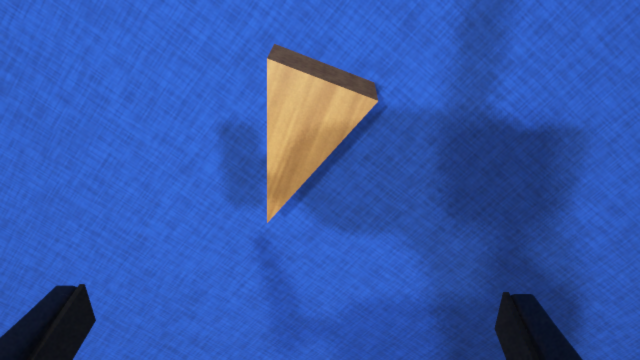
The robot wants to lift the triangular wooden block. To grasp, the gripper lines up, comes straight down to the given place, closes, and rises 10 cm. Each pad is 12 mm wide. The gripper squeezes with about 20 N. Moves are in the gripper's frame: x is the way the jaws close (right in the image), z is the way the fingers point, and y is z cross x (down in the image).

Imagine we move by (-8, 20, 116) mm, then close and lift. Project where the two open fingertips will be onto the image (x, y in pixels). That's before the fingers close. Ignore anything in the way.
(192, 165) and (403, 167)

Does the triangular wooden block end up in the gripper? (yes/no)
yes

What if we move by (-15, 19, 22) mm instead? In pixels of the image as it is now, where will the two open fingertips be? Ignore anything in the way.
(88, 296) and (415, 302)

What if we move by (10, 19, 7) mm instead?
(152, 335) and (516, 343)
